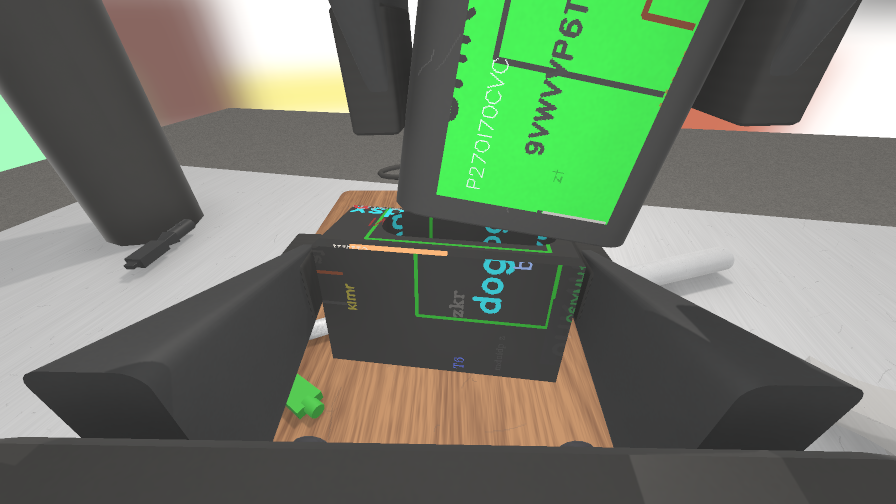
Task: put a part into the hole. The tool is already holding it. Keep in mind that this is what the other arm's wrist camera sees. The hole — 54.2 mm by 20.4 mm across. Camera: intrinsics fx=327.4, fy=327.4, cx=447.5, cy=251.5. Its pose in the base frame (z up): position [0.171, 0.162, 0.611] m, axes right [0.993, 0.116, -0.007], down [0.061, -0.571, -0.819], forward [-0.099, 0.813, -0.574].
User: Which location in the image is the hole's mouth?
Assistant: (468, 226)
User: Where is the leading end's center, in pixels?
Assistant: (509, 217)
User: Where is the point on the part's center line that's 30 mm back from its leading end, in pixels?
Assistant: (555, 62)
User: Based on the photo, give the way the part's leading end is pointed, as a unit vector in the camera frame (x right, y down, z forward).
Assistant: [-0.18, 0.86, 0.48]
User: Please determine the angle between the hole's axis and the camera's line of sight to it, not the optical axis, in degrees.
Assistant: 66°
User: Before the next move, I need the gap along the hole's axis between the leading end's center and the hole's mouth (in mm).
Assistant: 15 mm
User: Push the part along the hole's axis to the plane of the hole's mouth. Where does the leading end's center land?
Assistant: (502, 273)
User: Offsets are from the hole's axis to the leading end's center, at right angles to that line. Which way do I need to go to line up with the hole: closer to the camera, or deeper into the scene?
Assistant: Deeper into the scene.
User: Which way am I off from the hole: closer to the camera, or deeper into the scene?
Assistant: Closer to the camera.
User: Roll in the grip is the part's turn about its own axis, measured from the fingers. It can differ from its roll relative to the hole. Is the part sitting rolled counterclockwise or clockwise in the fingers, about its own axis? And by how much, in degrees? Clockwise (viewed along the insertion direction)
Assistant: counterclockwise, 6°
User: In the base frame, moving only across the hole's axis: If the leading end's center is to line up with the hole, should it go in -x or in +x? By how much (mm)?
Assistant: -x, 10 mm
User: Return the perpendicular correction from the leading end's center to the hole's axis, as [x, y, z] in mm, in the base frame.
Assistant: [-10.0, 26.4, -3.0]
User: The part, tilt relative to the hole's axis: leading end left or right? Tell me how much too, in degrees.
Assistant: left, 9°
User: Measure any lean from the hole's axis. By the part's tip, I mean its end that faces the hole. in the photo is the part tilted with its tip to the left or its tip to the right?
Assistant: left
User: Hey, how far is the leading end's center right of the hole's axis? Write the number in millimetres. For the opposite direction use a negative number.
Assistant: 10
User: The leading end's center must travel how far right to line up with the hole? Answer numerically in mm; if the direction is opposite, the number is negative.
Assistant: -10
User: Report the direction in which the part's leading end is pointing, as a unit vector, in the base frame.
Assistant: [-0.17, -0.12, -0.98]
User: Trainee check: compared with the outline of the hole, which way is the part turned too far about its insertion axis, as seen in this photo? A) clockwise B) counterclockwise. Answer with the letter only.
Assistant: B
